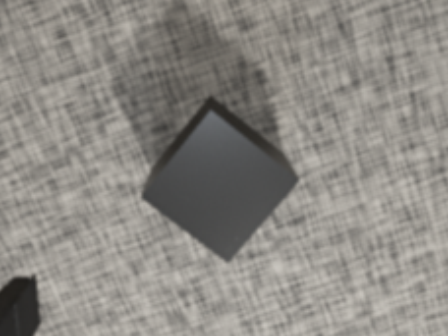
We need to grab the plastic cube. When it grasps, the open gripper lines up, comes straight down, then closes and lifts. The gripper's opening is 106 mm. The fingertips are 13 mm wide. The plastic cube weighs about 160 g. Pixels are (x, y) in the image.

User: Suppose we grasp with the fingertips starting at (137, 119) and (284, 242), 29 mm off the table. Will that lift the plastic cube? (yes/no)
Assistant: yes
